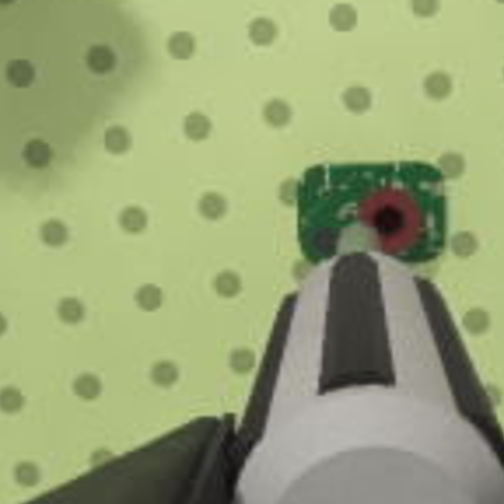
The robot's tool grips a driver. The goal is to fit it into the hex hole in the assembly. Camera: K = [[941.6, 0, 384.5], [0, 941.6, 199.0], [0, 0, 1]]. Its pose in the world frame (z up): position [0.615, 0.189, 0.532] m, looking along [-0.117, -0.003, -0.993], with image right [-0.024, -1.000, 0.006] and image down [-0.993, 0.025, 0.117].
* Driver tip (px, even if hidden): [358, 239]
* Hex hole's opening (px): [388, 222]
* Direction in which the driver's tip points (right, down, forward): [-0.04, -0.12, 0.99]
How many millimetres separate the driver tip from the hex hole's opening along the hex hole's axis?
Hard to tell from nearly end-on: probably 24 to 50 mm. A look from the side would settle it.
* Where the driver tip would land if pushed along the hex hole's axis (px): [360, 222]
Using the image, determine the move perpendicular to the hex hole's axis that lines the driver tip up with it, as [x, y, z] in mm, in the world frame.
[-0.2, -7.3, 0.0]
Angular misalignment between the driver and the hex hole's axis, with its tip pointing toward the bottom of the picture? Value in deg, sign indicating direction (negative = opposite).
0
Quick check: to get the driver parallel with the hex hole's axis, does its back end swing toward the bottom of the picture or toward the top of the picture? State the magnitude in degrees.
0°
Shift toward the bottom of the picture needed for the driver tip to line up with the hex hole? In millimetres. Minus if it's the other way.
0.1
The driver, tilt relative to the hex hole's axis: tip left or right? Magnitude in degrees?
Left, 2°
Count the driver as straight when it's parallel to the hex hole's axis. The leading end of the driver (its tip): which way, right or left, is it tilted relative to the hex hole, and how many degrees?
Left, 2°
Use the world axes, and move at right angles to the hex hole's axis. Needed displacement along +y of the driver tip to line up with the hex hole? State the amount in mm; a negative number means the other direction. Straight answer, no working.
-7.3
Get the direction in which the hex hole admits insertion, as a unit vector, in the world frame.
[0.00, 0.00, -1.00]
